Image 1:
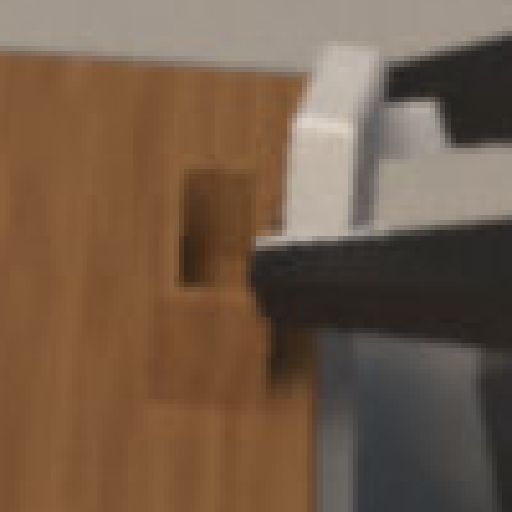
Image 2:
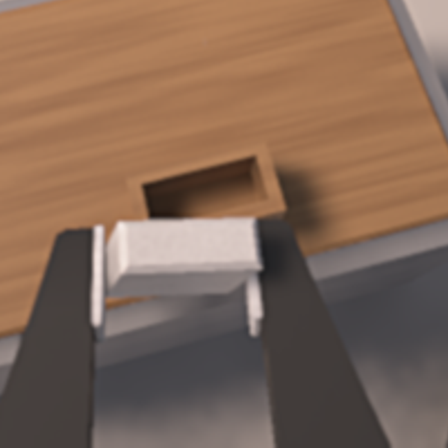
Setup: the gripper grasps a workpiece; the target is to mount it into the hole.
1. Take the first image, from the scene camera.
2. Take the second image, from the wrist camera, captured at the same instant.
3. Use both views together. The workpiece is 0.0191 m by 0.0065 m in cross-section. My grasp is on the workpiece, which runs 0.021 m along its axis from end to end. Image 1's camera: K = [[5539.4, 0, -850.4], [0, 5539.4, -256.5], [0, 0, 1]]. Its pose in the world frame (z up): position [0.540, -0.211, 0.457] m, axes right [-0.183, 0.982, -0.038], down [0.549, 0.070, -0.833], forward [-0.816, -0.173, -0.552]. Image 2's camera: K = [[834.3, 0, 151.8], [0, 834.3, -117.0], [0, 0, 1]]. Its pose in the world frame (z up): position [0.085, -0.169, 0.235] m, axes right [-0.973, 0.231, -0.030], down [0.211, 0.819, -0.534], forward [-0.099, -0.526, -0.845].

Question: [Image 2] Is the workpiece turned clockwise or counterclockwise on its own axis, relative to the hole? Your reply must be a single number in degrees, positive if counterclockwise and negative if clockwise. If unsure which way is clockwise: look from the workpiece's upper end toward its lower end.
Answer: -10.0
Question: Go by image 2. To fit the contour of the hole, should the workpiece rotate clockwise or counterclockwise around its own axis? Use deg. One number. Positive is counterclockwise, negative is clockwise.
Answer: 10.0
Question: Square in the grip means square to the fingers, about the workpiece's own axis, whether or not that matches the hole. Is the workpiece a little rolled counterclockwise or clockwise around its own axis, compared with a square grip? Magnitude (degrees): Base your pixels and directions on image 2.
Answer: 1.4° counterclockwise
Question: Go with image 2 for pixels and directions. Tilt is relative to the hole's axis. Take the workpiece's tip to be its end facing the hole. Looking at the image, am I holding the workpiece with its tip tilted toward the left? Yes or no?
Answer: Yes
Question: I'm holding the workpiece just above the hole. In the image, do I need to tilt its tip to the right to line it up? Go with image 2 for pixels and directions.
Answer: Yes
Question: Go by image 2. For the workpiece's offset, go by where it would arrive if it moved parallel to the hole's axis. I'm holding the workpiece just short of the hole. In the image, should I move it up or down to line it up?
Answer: up
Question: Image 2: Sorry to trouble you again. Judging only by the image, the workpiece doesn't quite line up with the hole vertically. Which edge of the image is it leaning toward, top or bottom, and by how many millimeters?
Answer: Bottom, 13 mm
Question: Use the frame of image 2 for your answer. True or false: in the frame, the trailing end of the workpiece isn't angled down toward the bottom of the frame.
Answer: True
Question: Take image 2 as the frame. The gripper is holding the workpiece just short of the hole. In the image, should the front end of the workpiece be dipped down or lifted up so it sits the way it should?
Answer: up
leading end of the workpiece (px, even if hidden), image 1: [324, 270]
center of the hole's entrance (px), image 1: [216, 228]
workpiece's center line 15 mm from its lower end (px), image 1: [336, 139]
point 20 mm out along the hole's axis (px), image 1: [230, 75]
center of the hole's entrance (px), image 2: [204, 191]
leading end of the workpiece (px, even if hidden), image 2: [164, 273]
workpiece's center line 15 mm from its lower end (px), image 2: [182, 253]
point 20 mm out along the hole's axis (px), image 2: [207, 160]
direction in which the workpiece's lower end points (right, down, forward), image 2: [-0.15, 0.56, 0.81]
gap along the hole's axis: 3 mm
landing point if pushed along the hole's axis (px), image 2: [165, 276]
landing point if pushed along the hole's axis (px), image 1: [322, 294]
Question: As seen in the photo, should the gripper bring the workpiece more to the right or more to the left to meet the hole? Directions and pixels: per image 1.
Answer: It should bring it more to the left.
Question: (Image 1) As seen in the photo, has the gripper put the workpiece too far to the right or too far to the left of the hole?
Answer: It has put it too far to the right.
